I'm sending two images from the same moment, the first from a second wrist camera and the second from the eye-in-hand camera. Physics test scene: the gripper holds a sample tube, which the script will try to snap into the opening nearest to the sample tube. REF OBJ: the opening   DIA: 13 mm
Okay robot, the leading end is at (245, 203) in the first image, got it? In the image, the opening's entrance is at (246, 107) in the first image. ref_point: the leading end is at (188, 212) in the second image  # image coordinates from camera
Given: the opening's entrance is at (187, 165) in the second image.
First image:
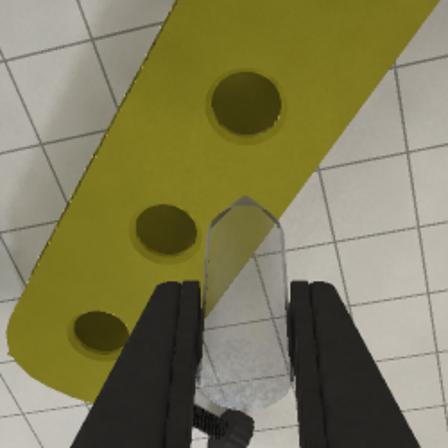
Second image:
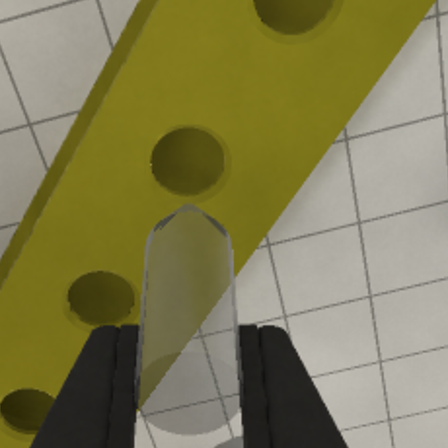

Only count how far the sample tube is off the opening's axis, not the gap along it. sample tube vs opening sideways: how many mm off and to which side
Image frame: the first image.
1.8 mm, right
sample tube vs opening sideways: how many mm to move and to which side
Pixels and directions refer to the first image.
1.8 mm, left
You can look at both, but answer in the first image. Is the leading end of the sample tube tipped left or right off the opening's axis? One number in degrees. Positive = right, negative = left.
-3
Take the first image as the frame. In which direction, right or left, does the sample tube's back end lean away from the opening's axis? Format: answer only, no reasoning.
right
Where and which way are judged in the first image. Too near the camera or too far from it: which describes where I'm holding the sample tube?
Too far from it.
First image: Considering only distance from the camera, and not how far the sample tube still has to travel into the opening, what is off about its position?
It is too far from the camera
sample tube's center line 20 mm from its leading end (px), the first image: (245, 276)
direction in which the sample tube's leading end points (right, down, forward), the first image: [0.00, -0.59, 0.81]
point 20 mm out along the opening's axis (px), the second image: (195, 222)
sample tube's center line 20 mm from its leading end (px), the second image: (188, 289)
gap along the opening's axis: 25.9 mm
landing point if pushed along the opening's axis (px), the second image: (180, 138)
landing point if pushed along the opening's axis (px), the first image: (253, 133)
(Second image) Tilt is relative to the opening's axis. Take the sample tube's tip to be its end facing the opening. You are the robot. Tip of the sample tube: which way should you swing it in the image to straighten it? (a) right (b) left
b
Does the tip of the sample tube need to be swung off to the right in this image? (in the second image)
No.
